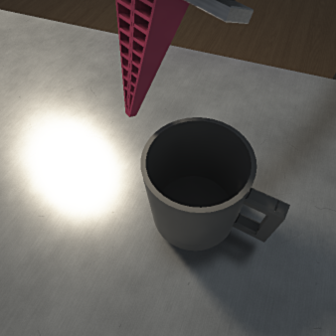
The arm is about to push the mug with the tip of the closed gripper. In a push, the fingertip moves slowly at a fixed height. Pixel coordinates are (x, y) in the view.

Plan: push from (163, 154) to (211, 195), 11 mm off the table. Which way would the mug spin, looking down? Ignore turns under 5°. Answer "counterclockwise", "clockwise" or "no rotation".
clockwise
